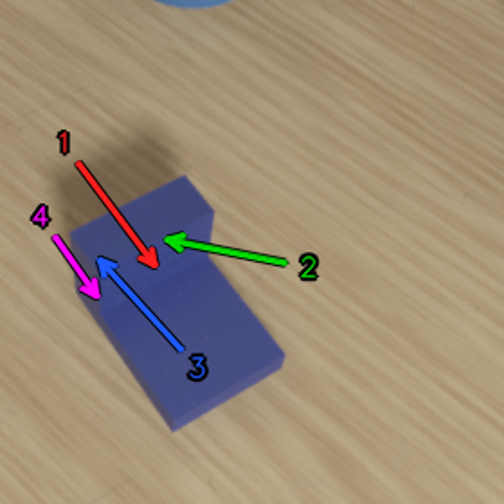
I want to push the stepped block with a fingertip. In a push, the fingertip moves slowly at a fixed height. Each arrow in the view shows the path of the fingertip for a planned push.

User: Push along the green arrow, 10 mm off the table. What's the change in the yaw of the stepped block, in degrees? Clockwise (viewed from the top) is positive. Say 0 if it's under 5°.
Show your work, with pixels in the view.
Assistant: The push goes from (284, 262) to (167, 239).
In the view, it goes mostly left.
The center of mass is at (162, 291). Projected to the push's height, it's at (162, 297).
The push's line passes above the center of mass.
Pushing left, above the center of mass, turns it counterclockwise.
Answer: -35
